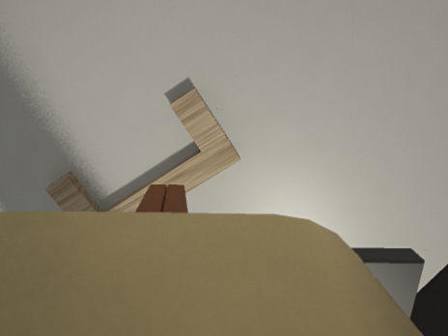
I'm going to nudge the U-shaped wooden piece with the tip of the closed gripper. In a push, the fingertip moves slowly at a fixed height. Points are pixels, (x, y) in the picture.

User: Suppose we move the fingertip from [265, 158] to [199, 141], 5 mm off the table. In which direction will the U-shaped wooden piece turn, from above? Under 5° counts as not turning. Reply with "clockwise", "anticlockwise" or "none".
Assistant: anticlockwise
